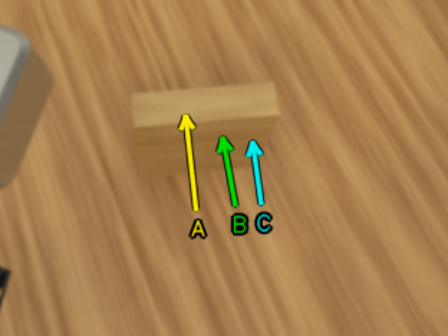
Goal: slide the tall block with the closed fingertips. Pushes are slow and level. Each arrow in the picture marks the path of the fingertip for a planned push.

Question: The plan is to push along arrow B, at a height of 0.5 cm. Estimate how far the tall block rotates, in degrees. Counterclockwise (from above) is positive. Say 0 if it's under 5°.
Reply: 30

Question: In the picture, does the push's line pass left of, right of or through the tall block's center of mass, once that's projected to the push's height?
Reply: Right of it

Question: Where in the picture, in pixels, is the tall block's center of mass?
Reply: (199, 134)

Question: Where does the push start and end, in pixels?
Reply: From (235, 204) to (222, 138)
